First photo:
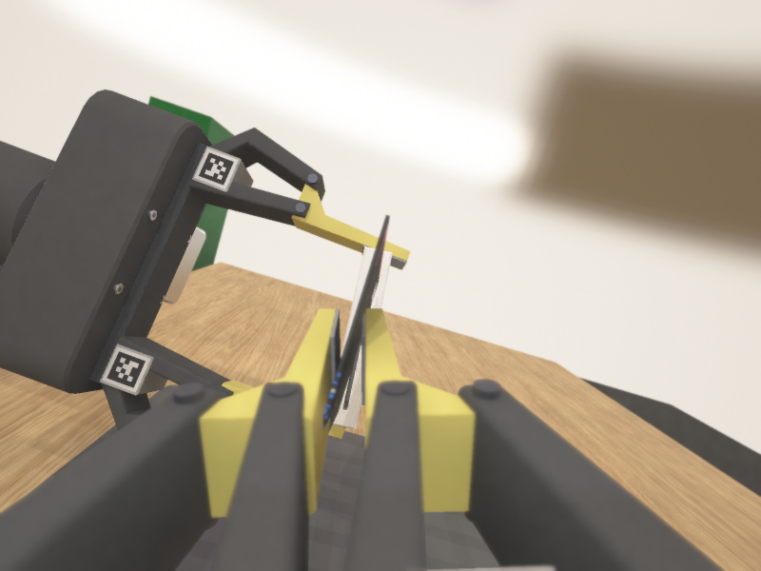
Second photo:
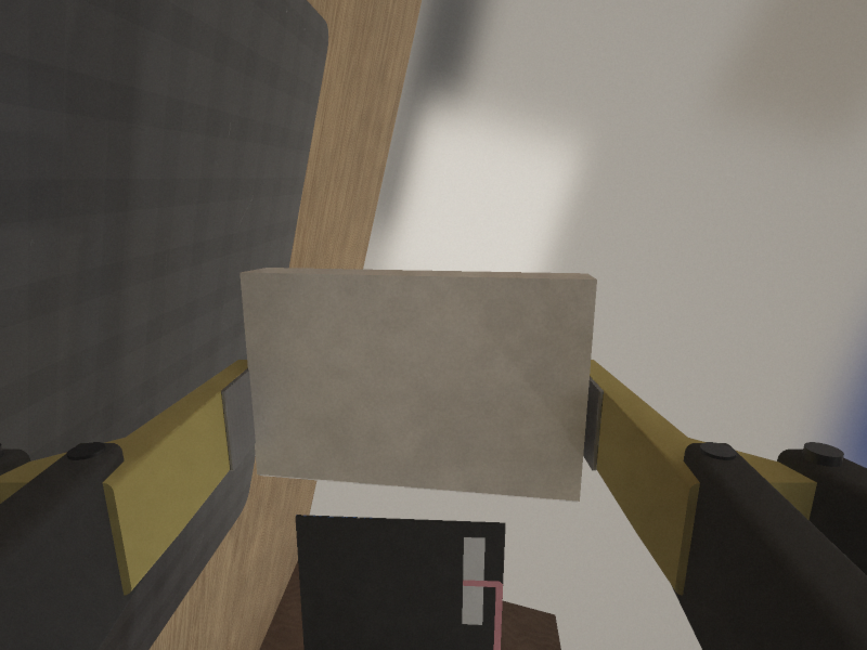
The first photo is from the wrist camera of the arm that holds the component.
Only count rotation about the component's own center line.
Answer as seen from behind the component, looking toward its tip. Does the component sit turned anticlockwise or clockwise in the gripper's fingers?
clockwise
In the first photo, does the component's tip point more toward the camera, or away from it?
away
